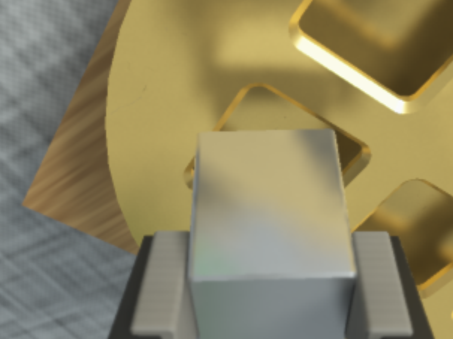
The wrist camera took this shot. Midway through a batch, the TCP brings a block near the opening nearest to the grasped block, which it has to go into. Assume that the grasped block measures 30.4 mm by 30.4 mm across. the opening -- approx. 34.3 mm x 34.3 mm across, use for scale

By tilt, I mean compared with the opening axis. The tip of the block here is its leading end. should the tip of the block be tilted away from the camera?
yes

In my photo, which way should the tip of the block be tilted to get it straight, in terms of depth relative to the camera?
Away from the camera

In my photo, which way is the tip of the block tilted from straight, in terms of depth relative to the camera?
Toward the camera

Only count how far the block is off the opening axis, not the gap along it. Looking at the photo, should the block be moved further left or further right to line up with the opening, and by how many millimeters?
Further right, 2.1 mm

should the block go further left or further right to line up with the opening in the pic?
further right

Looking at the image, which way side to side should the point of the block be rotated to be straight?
Right

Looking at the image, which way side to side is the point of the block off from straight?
Left

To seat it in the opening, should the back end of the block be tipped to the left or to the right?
left

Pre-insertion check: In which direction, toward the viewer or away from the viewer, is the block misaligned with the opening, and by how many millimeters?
Toward the viewer, 6.2 mm

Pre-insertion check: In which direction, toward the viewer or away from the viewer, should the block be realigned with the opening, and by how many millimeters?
Away from the viewer, 6.2 mm

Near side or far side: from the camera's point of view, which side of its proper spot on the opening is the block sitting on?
Near side

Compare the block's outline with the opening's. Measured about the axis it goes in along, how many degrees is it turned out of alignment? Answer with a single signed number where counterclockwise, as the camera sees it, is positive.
+33 degrees
